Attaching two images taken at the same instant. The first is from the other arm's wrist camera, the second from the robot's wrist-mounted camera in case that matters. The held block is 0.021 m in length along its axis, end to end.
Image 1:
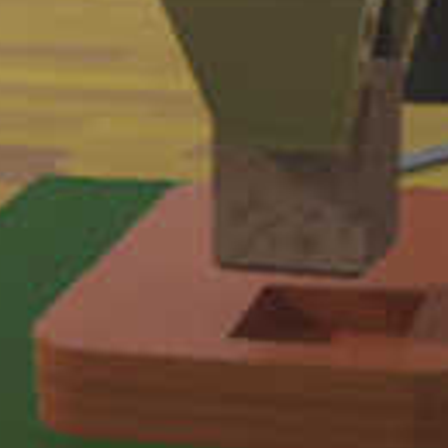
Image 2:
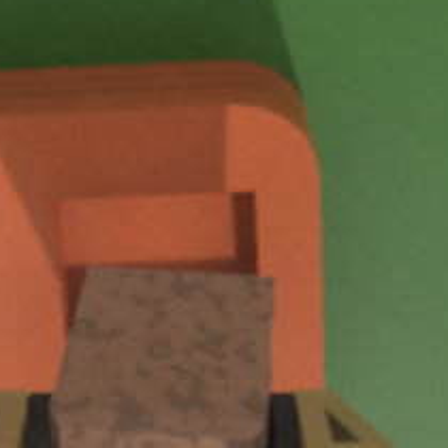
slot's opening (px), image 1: x=329, y=315
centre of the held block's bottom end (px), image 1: x=307, y=261
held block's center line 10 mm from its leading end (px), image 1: x=308, y=167
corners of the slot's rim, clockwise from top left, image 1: x=265, y=283, x=426, y=292, x=401, y=350, x=226, y=338
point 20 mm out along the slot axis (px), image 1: x=328, y=133
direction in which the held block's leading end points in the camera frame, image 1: [-0.01, 0.97, 0.23]
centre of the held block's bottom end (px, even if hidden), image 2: x=181, y=343
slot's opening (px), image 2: x=159, y=283
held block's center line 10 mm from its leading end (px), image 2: x=170, y=417
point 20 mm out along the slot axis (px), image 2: x=159, y=425
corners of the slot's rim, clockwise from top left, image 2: x=52, y=200, x=255, y=191, x=262, y=362, x=68, y=371
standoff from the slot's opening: 6.6 mm
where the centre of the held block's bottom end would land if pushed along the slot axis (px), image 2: x=180, y=301
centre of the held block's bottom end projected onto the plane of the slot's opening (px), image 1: x=307, y=319
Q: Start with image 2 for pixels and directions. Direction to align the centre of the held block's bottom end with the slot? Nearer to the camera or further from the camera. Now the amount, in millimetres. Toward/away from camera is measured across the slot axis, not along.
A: nearer, 1.9 mm
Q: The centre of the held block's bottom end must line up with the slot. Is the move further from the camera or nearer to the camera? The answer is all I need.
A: nearer
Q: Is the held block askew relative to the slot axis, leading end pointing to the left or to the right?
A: right
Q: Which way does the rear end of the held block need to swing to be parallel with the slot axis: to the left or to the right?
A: right
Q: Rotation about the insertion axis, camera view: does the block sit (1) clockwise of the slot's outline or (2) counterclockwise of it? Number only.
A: 1
